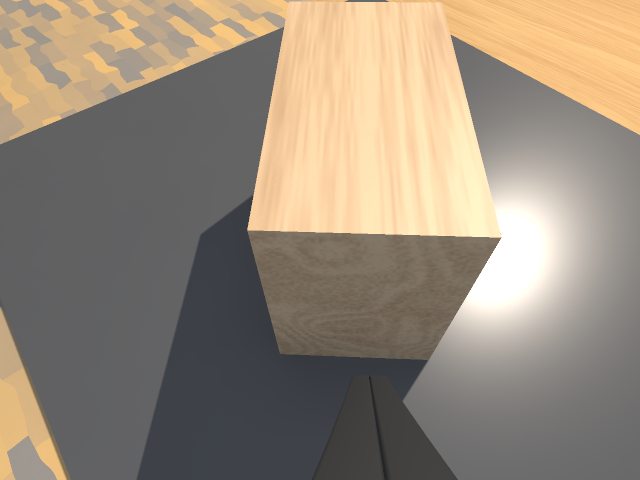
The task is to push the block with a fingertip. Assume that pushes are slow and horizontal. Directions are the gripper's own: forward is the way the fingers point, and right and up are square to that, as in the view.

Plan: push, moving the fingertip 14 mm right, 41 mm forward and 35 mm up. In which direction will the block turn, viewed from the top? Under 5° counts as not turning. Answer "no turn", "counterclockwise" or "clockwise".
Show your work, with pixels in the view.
The push goes from (368, 391) to (404, 221).
In the view, it goes mostly up.
The center of mass is at (359, 182). Projected to the push's height, it's at (363, 139).
The push's line passes right of the center of mass.
Pushing up, right of the center of mass, turns it counterclockwise.
Answer: counterclockwise

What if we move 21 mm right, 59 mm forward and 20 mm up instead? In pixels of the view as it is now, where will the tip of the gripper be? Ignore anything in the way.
(411, 250)

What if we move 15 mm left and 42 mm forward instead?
(315, 318)

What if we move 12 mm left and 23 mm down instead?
(321, 464)

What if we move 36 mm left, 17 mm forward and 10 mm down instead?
(241, 383)

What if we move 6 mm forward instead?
(366, 376)

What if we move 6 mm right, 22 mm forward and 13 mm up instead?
(383, 309)

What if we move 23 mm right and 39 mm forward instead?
(424, 323)
